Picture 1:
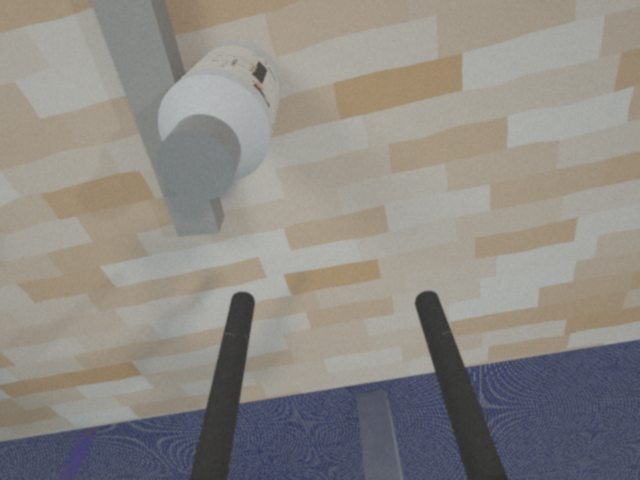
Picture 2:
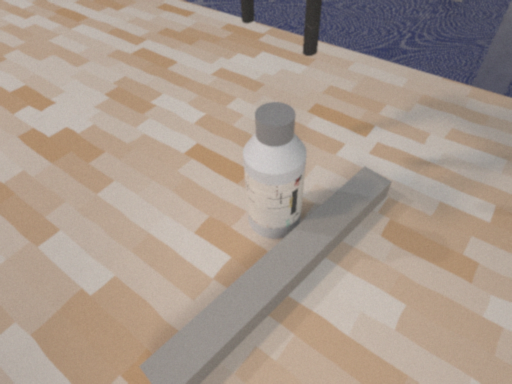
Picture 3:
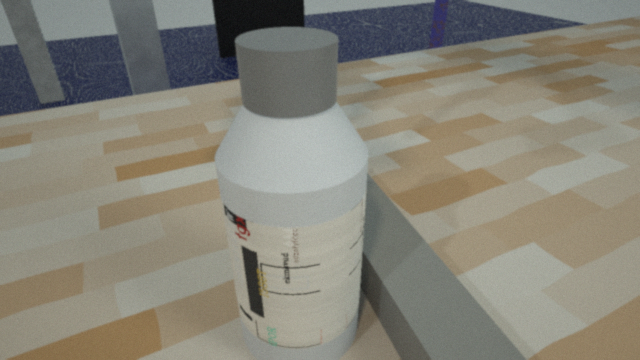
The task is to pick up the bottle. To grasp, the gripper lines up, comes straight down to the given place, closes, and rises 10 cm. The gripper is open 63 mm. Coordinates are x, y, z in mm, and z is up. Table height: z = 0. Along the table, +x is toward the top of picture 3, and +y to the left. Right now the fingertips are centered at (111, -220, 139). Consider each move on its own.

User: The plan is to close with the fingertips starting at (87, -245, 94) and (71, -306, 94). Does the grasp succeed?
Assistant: Yes

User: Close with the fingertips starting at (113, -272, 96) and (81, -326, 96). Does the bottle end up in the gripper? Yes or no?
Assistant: No

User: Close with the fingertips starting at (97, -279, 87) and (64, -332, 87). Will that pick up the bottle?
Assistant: No.

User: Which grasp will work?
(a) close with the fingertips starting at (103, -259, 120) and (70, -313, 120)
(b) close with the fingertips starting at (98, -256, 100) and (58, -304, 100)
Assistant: (b)

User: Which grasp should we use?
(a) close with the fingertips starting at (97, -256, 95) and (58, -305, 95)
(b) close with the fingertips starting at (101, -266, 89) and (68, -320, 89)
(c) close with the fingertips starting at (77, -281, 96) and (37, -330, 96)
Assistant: (a)

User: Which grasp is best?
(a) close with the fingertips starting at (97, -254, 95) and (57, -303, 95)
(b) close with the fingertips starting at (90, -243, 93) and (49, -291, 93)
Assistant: (a)
